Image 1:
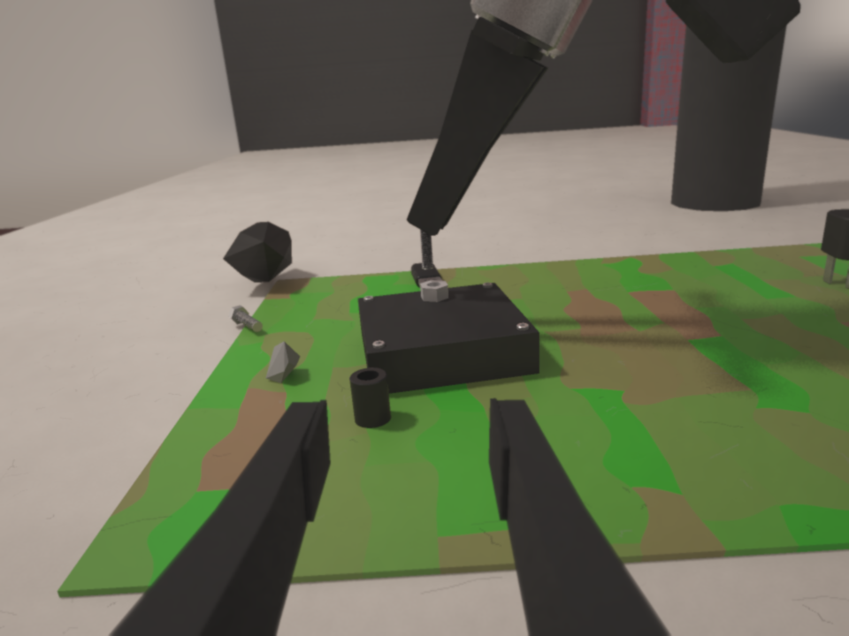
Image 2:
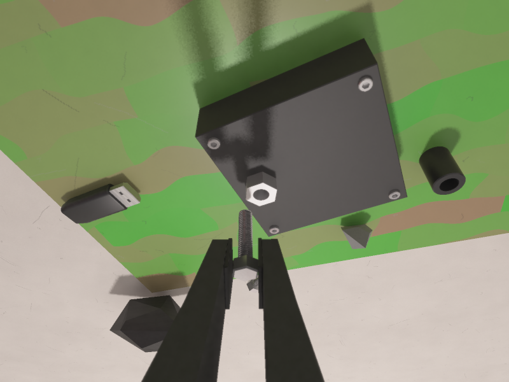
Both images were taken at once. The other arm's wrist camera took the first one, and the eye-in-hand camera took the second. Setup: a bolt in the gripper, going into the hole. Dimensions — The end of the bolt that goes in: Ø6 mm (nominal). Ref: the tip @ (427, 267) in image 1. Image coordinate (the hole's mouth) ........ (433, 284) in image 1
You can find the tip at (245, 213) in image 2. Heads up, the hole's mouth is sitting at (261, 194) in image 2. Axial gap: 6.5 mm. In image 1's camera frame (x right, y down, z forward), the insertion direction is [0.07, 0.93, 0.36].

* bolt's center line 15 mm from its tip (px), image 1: (425, 239)
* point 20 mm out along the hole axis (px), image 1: (431, 245)
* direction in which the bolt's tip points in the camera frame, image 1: [0.07, 0.93, 0.36]
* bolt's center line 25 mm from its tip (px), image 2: (245, 263)
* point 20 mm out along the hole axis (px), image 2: (262, 231)
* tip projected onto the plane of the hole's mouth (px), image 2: (245, 202)
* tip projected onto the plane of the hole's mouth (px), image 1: (428, 279)
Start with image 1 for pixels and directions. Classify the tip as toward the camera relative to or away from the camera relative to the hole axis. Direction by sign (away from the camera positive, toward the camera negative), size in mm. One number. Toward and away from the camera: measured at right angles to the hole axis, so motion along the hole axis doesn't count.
+7.9
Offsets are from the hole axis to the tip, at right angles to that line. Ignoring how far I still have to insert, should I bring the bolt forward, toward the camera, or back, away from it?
I should bring it forward.
